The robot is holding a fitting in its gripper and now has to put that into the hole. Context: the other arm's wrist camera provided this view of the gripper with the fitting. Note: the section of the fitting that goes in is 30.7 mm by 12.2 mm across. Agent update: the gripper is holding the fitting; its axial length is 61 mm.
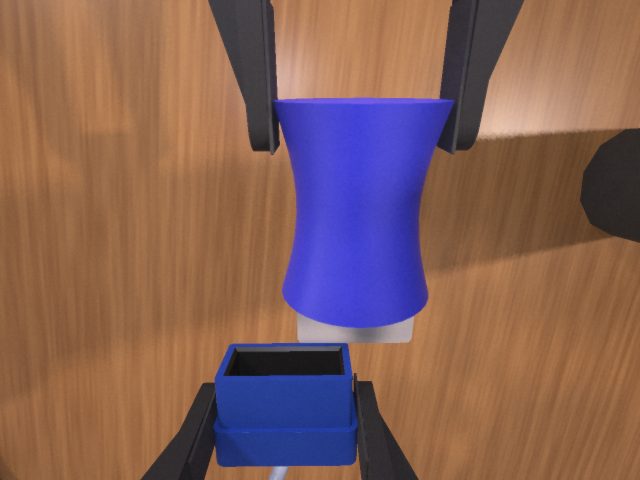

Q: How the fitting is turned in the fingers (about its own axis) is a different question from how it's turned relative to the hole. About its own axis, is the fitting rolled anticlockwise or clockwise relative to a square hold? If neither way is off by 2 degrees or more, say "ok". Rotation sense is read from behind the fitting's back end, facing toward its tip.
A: ok

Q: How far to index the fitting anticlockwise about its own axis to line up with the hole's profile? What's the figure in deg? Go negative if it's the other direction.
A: 0
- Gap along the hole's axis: 9.3 mm
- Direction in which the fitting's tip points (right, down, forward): [0.00, 0.92, 0.39]

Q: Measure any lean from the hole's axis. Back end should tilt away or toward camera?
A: away

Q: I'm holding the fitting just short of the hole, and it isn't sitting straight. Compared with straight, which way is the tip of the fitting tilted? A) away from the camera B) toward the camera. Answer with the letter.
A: A
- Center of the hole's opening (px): [286, 360]
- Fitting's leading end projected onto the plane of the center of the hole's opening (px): [352, 358]
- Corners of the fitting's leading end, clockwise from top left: [302, 317], [399, 317], [407, 342], [300, 343]
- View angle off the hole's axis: 57 degrees

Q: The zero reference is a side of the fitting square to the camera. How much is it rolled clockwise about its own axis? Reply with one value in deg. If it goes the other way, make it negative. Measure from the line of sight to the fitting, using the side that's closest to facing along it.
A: -6

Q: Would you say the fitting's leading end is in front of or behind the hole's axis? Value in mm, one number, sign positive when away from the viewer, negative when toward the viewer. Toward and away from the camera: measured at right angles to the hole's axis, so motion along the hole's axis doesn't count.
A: 0.5

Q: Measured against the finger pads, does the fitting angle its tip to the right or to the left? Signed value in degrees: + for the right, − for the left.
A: 0
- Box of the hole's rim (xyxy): [227, 347, 341, 373]
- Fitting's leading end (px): [352, 329]
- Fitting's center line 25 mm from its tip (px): [355, 250]
